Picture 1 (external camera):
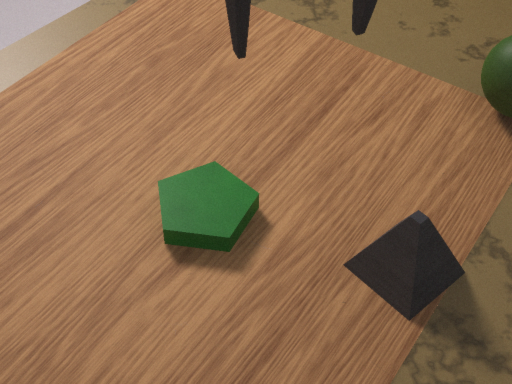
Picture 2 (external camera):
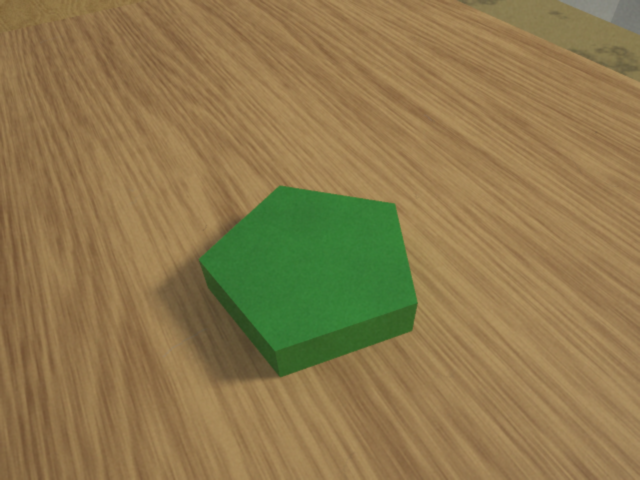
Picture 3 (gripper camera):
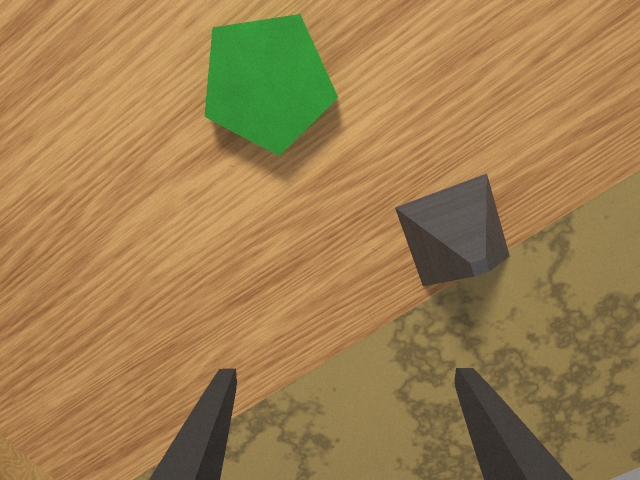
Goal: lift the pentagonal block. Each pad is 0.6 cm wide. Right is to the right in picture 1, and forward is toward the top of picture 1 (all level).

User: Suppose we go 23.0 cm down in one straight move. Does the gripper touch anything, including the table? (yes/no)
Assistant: yes
